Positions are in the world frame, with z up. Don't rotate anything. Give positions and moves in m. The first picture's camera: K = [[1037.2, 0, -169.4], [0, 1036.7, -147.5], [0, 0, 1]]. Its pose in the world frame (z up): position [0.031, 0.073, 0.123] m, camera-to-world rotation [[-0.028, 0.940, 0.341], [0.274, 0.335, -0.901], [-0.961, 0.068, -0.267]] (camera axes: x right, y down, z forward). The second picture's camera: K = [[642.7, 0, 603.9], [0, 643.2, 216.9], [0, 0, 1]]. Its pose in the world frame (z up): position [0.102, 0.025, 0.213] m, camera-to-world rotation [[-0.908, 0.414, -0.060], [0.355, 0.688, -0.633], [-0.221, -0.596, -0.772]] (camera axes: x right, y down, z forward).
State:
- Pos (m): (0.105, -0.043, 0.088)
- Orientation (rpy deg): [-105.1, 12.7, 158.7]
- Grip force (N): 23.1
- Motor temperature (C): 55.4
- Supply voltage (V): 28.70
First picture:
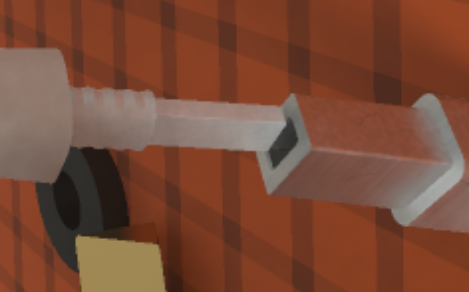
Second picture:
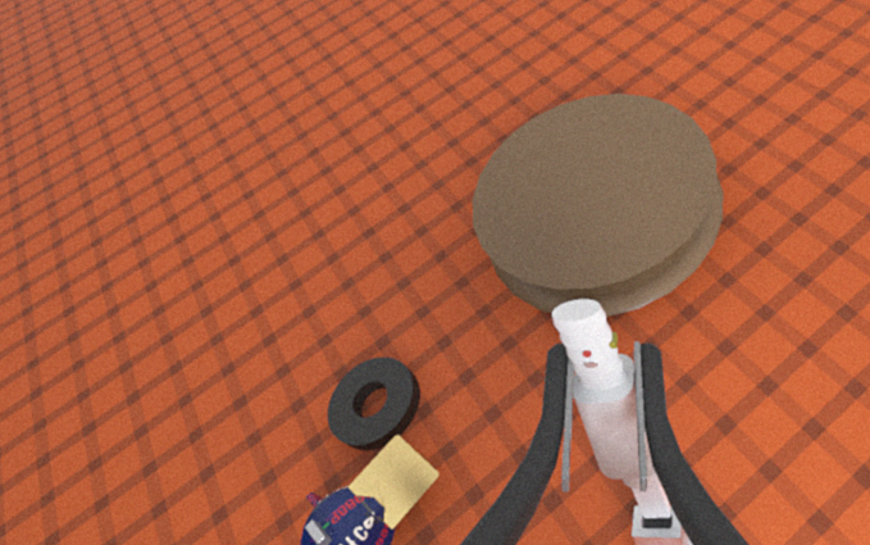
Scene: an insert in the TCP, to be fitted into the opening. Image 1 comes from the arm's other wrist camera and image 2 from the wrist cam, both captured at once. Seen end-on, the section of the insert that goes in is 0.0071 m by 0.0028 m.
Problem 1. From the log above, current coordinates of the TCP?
(0.105, -0.043, 0.088)

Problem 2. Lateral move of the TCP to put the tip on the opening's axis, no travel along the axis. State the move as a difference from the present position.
(0.001, 0.002, 0.001)
